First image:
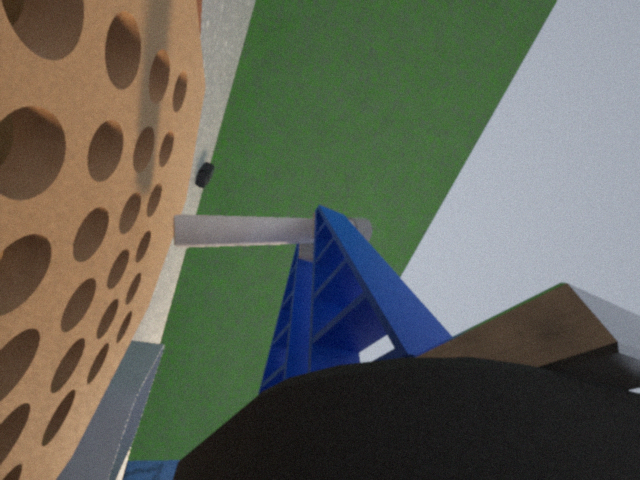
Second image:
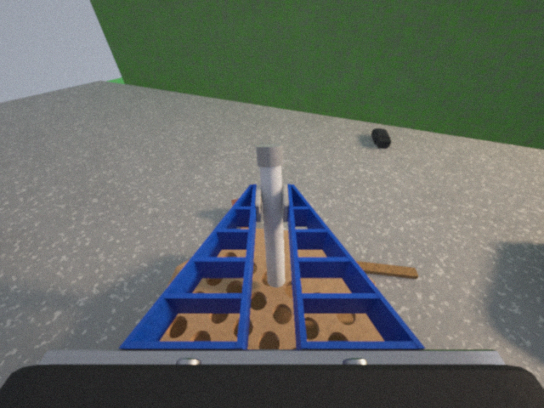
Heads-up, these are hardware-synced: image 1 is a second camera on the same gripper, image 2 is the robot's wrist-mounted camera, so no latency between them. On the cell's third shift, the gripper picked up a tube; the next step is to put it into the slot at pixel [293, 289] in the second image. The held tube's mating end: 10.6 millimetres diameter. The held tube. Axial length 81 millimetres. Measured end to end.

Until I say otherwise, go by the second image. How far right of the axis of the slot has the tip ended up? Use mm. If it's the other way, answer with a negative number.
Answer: -11
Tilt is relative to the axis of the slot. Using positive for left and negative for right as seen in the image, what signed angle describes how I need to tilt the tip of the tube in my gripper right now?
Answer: 5°
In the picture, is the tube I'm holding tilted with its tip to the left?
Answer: No
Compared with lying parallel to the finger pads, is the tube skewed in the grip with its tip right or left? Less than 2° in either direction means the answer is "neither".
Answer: right
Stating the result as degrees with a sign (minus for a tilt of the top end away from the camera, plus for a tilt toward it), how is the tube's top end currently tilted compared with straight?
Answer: -21°
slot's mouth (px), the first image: [143, 246]
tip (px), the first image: [174, 231]
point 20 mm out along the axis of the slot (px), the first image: [206, 262]
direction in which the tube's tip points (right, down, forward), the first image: [-0.84, 0.02, -0.54]
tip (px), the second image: [276, 281]
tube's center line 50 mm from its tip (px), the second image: [272, 205]
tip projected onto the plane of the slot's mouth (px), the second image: [276, 288]
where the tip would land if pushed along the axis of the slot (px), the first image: [144, 222]
